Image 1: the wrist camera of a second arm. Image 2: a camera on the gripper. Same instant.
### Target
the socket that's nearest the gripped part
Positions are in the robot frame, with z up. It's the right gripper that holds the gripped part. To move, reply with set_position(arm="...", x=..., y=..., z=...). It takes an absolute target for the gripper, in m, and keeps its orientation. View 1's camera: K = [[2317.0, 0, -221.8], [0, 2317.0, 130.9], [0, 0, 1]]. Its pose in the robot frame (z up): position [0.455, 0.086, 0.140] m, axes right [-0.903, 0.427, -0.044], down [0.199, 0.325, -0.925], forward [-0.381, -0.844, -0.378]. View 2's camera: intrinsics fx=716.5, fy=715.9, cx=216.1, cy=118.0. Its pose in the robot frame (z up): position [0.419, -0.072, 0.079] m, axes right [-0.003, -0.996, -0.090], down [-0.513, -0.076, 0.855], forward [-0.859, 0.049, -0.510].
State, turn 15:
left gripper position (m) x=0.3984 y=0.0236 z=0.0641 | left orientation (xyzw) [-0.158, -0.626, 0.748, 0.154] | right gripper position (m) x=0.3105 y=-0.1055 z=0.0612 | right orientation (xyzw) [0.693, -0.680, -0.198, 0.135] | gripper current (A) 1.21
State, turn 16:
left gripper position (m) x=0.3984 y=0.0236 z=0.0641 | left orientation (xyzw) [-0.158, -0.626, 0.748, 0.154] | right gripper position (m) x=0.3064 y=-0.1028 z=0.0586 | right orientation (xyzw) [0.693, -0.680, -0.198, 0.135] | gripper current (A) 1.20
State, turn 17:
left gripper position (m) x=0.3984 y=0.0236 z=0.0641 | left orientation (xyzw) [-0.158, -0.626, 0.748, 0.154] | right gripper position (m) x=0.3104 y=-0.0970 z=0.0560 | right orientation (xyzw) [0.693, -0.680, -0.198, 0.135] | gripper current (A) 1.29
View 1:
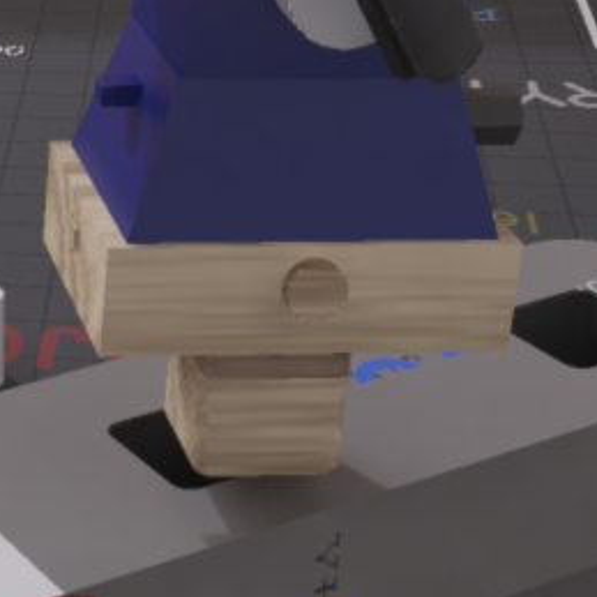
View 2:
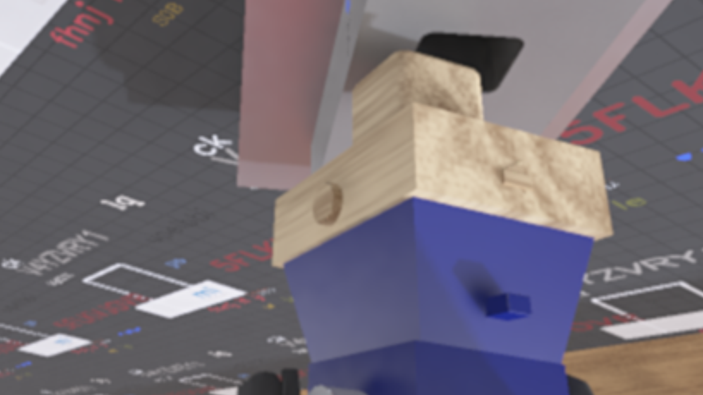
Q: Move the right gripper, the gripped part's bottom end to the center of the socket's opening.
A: set_position(arm="right", x=0.3106, y=-0.1053, z=0.0520)
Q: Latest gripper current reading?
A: 1.29 A
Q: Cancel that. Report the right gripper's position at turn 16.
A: x=0.3064 y=-0.1028 z=0.0586
